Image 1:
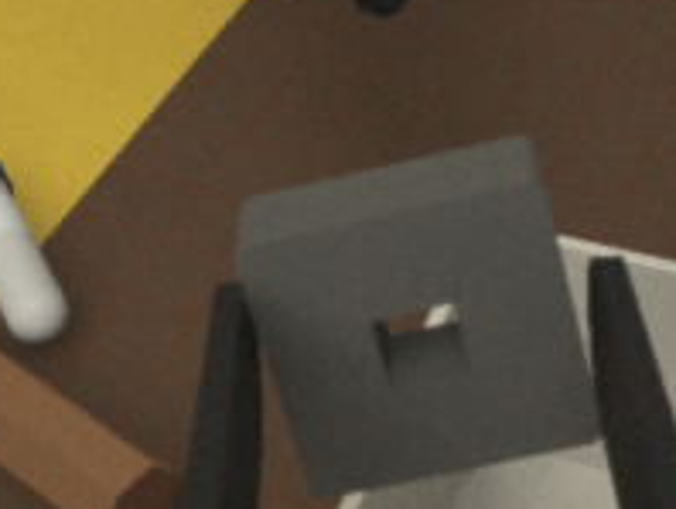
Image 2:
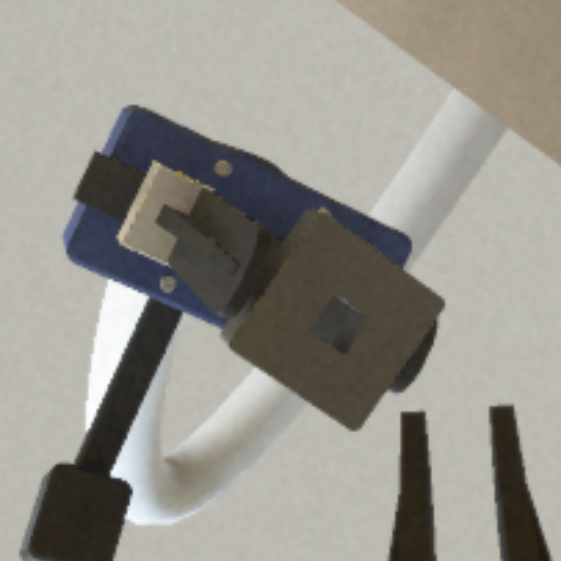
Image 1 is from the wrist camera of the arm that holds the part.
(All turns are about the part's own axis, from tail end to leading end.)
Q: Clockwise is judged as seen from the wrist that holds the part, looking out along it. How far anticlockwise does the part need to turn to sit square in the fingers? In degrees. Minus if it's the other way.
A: -10

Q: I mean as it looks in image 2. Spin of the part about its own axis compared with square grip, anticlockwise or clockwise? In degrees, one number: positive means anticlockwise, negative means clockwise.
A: -10

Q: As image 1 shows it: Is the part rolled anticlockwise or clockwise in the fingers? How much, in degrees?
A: Anticlockwise, 10 degrees
